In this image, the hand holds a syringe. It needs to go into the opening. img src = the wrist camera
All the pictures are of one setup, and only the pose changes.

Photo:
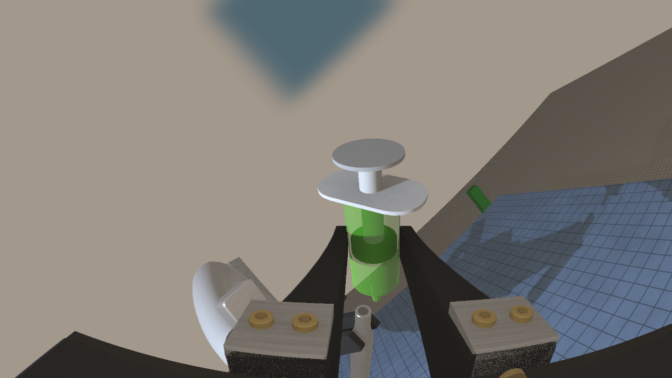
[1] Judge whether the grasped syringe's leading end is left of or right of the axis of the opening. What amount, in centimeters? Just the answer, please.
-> right, 0.63 cm

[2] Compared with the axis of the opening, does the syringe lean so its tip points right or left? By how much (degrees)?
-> right, 5 degrees
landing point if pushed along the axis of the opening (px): [375, 310]

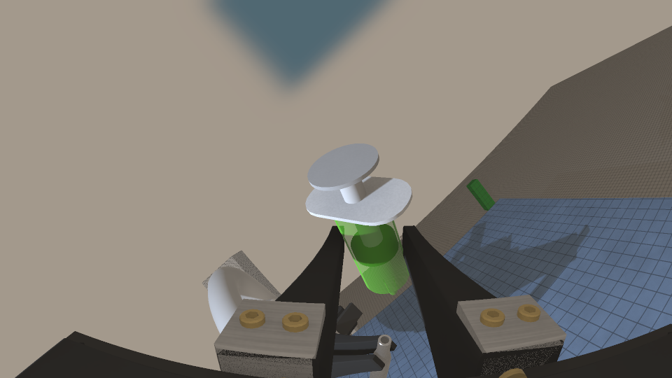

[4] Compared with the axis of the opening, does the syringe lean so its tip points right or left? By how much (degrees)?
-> right, 17 degrees

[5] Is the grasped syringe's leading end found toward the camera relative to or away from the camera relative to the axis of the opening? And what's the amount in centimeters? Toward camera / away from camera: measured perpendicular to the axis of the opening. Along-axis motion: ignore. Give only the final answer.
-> toward, 0.21 cm
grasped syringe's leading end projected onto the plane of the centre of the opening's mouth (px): [384, 342]

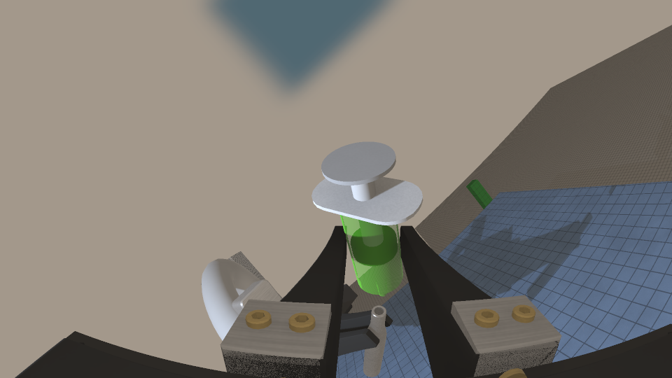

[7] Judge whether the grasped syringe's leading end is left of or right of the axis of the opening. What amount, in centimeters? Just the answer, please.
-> right, 0.11 cm

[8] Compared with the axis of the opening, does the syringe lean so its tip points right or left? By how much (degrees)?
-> right, 9 degrees

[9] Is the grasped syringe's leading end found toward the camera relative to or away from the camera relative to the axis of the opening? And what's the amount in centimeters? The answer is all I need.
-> toward, 0.68 cm
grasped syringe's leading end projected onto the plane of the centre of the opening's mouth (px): [379, 320]
